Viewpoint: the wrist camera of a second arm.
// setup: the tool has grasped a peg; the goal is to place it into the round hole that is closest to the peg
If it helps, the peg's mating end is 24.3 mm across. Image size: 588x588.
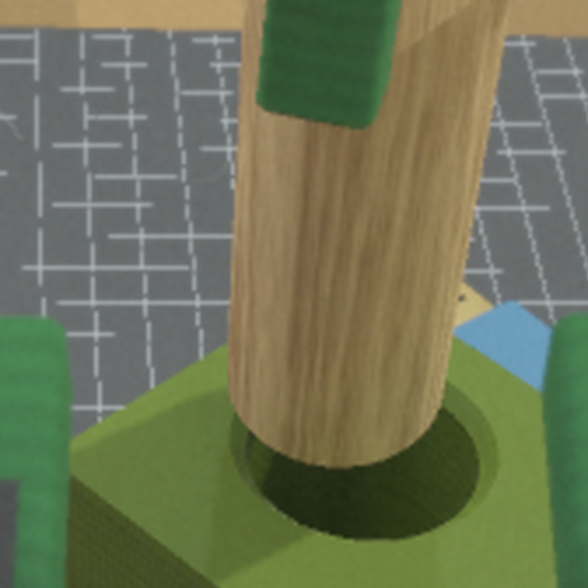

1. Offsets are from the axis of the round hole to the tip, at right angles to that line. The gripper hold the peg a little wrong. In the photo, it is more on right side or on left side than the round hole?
Left side
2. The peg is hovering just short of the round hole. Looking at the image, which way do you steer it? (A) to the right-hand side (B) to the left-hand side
A
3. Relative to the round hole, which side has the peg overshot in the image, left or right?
Left
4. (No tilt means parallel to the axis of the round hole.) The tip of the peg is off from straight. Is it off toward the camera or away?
away
